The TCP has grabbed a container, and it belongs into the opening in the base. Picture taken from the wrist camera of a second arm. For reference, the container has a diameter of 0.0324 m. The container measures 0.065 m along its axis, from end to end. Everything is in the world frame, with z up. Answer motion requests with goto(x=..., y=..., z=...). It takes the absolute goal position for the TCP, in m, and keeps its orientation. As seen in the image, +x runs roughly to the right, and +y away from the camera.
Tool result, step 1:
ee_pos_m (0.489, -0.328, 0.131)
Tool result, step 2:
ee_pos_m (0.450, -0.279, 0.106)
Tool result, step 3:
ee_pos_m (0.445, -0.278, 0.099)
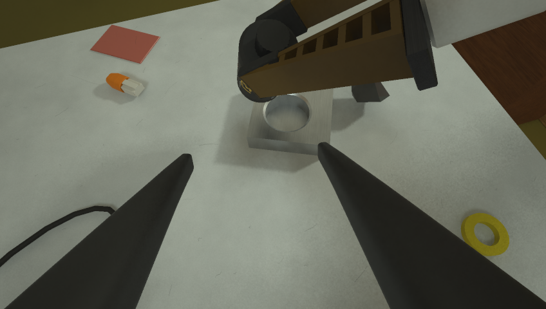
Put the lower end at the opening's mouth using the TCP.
goto(x=0.465, y=-0.280, z=0.068)
